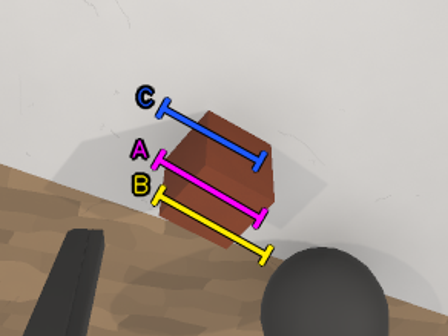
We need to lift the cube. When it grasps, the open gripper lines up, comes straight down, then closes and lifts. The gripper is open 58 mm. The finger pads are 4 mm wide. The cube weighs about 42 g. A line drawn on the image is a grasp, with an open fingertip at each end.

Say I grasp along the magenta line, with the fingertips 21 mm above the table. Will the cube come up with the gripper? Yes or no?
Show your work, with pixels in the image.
Open fingertips: (158, 159) and (260, 218)
Way in: clear.
The fingers overlap it by 15 mm from their tips.
Width at the pads: 35 mm
Once gripped, the pads press on it head-on.
Weight: about 42 g
Center of mass: (217, 178), 5 mm horizontally from the middle of where it's gripped
The pads can hold that.
Answer: Yes
